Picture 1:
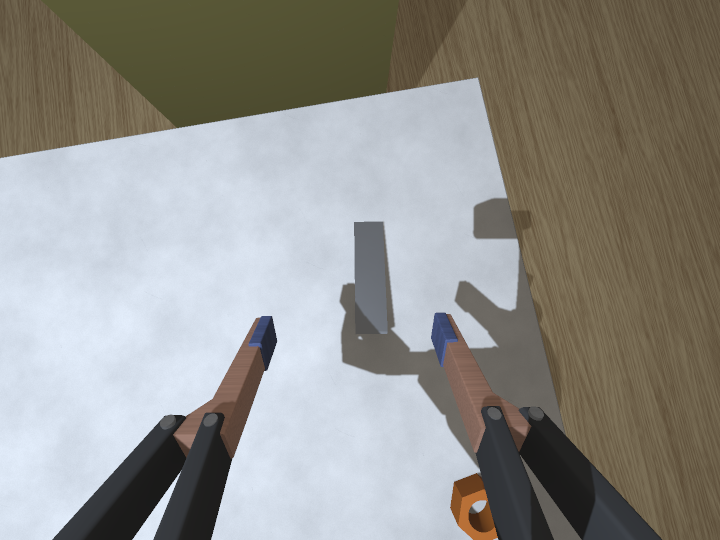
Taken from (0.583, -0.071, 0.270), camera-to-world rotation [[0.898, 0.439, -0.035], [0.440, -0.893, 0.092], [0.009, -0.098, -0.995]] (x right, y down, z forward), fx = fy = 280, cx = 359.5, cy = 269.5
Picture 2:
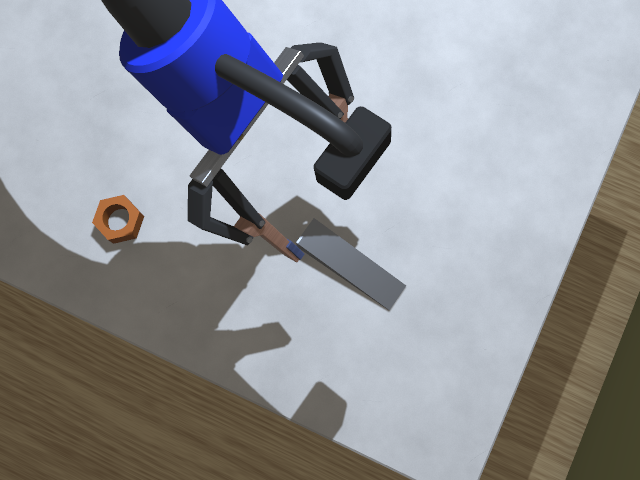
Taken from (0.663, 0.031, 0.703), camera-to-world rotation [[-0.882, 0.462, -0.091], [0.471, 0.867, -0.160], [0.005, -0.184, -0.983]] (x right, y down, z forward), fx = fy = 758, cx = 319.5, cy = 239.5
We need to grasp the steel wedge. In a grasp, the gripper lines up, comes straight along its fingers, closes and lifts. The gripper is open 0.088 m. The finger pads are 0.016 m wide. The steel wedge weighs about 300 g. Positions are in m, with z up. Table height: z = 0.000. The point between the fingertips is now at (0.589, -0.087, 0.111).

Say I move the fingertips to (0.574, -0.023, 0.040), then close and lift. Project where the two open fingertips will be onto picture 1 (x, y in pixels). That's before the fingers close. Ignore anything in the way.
(319, 241) and (425, 239)

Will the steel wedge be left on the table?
Yes.
